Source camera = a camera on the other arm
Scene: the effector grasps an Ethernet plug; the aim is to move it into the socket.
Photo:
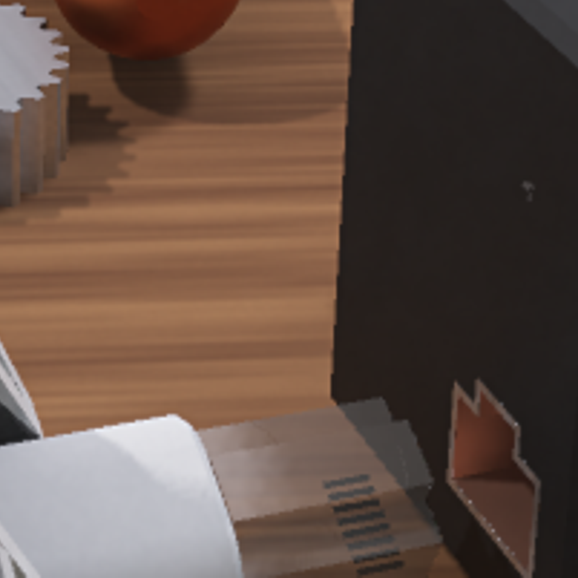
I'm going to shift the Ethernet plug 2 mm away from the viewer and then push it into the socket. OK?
Not yet. That move goes the wrong way. Roll the Ethernet plug 26 degrees anticlockwise, as seen from its rear end. Shift the Ethernet plug 2 mm toward the viewer. Then guide it straight in.
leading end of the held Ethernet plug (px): (404, 493)
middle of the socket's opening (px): (492, 481)
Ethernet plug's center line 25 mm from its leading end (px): (61, 560)
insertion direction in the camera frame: [0.93, -0.09, 0.35]
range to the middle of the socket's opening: 22.6 cm
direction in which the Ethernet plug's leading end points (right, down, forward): [0.93, -0.09, 0.35]
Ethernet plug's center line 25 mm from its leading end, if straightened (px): (61, 560)
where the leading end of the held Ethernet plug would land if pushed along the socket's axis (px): (481, 478)
